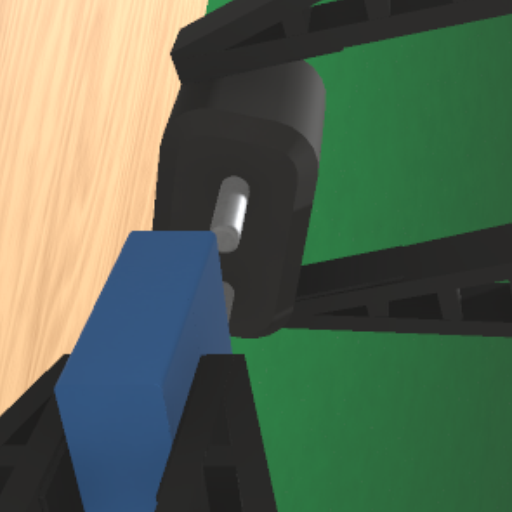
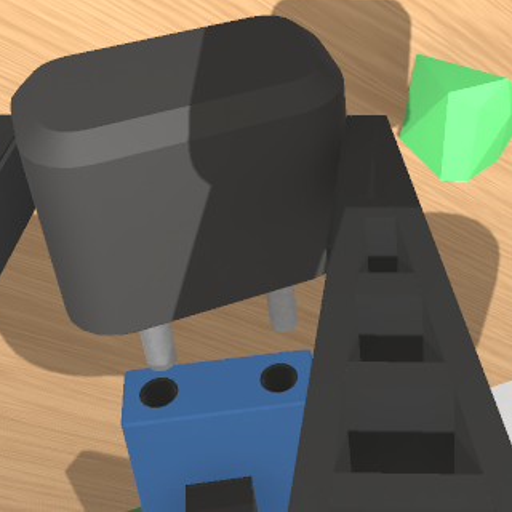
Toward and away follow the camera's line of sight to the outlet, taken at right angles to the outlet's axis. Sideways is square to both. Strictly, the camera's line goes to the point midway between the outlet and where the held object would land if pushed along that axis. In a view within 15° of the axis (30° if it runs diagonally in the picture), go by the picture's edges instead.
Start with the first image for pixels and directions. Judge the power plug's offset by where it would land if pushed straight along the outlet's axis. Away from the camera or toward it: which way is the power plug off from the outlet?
away
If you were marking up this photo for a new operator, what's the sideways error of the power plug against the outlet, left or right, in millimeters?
Right, 2.2 mm
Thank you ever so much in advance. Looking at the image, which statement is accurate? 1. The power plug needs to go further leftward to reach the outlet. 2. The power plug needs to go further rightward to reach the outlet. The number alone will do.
1
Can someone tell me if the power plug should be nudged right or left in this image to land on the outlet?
It should be nudged left.
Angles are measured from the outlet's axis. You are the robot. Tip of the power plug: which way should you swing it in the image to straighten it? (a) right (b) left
b
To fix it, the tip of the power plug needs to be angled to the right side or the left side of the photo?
It needs to be angled to the left side.
